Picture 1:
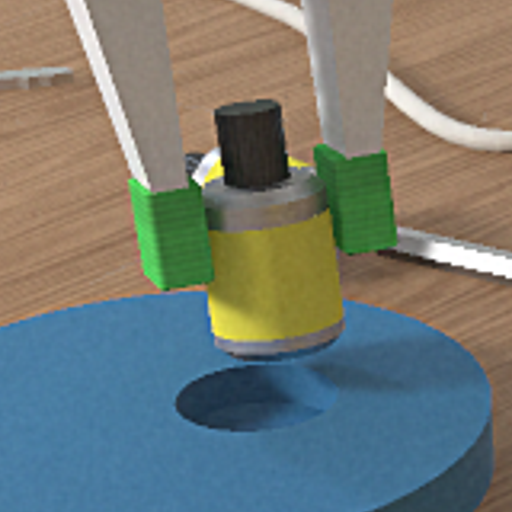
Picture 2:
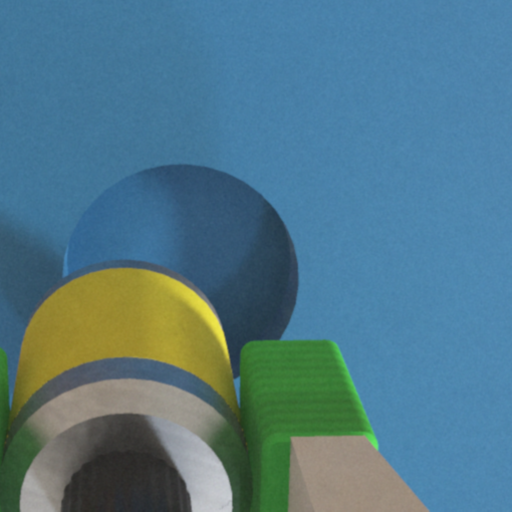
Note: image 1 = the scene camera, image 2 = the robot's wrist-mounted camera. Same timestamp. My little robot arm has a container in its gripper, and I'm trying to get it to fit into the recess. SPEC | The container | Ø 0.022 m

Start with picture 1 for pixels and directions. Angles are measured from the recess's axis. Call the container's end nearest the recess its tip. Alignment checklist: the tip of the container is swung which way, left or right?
right

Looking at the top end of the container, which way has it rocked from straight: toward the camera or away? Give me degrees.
Away from the camera, 7°

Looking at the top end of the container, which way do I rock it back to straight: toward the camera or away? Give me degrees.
Toward the camera, 7°

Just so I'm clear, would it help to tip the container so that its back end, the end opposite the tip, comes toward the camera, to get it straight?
Yes

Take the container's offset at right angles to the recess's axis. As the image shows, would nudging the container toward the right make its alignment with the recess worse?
Yes

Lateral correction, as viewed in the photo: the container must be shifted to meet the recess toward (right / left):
Left

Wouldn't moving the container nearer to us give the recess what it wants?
Yes

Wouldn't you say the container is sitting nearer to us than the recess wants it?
No
